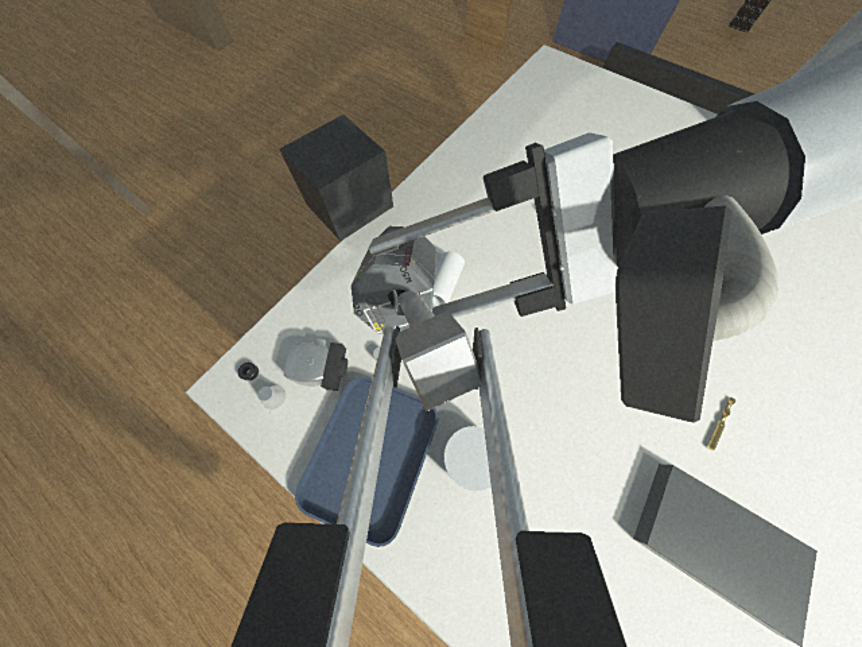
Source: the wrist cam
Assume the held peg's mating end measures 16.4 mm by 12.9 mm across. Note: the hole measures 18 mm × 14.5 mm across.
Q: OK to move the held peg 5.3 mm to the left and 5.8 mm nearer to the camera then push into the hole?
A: Not yet. That move goes the wrong way. Swing the held peg's rear end 12 deg to the left and 17 deg further from the camera, pivoting on its leading end. Shift the held peg 5.3 mm to the left and 5.8 mm further from the camera. Then slide it straight in.

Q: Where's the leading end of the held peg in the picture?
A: (409,305)

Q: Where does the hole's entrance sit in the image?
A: (400,302)

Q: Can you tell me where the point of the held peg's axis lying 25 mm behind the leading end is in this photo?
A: (417,321)

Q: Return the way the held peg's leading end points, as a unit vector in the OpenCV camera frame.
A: [-0.22, -0.36, 0.91]

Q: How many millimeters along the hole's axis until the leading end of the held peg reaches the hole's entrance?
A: 10.3 mm

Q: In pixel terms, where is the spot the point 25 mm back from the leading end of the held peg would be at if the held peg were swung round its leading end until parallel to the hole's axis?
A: (405,332)

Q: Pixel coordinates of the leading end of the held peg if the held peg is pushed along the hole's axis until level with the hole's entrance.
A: (410,296)

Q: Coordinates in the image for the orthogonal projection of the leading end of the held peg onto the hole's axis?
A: (398,312)
